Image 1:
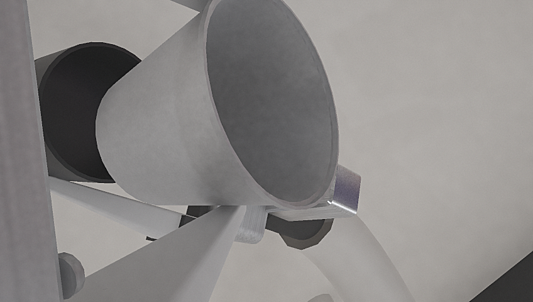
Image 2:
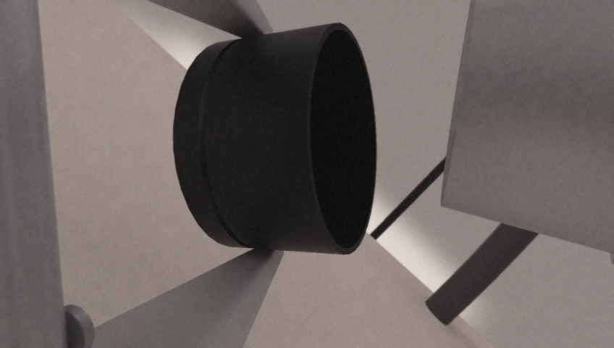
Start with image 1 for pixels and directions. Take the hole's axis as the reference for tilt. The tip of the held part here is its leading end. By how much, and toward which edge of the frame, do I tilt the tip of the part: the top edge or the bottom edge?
11° toward the top edge
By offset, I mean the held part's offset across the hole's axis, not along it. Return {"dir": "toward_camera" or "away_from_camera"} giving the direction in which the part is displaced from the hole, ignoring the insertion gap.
{"dir": "away_from_camera"}
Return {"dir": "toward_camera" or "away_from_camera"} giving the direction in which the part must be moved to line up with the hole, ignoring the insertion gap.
{"dir": "toward_camera"}
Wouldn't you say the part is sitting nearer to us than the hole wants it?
No
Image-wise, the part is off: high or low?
Low
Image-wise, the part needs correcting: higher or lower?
Higher
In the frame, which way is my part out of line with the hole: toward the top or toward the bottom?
bottom
